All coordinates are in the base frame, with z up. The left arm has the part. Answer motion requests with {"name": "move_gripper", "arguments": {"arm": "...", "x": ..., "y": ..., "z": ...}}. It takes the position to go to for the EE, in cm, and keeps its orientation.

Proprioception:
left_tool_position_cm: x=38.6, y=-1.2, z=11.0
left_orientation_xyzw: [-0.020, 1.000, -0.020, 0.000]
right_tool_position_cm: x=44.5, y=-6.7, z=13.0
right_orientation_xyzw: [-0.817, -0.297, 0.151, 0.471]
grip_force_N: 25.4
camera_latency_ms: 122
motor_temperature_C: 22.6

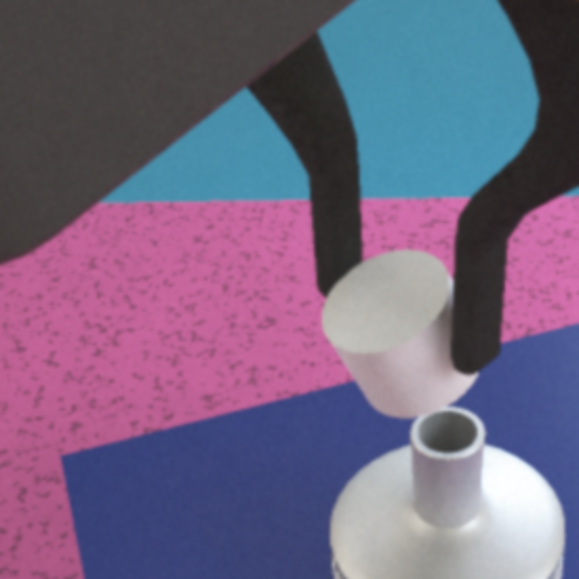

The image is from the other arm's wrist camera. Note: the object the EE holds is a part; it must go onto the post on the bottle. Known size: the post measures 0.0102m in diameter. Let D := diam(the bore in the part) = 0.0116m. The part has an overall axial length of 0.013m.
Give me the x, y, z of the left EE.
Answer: x=38.6, y=-1.2, z=11.0
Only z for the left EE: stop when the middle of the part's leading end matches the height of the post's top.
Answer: {"name": "move_gripper", "arguments": {"arm": "left", "x": 38.6, "y": -1.2, "z": 9.9}}
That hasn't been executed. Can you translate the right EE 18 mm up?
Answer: {"name": "move_gripper", "arguments": {"arm": "right", "x": 44.5, "y": -6.7, "z": 14.8}}
